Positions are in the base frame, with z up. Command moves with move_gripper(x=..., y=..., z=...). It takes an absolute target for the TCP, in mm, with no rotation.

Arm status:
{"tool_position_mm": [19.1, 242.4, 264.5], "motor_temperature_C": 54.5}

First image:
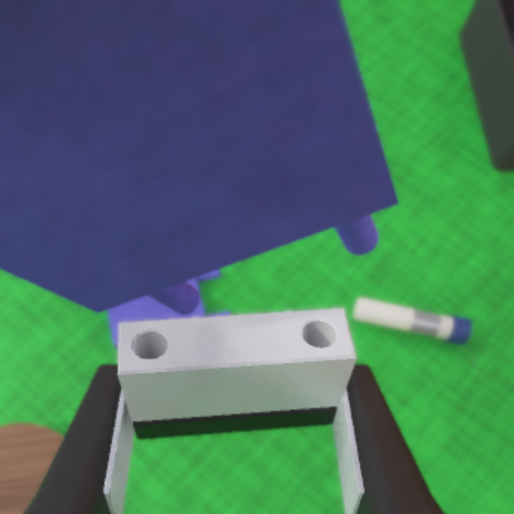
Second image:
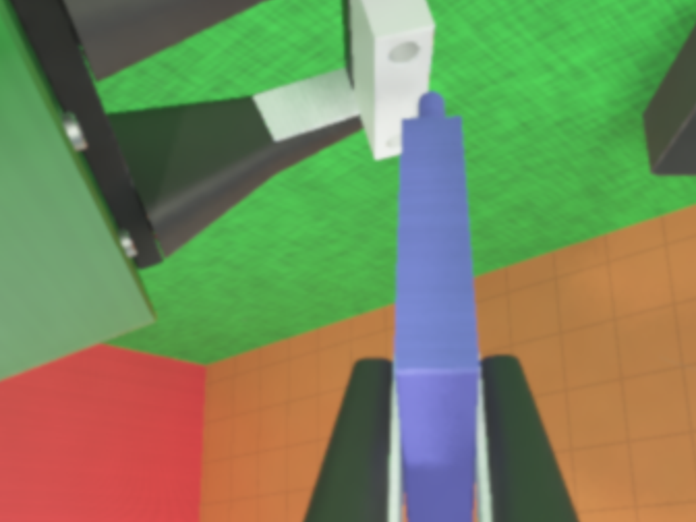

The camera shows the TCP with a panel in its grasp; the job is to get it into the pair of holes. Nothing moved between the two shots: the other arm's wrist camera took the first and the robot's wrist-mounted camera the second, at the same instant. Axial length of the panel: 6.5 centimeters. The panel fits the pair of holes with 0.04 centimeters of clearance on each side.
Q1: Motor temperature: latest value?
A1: 54.5 C
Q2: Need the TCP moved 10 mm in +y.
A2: move_gripper(x=19.1, y=252.4, z=264.5)
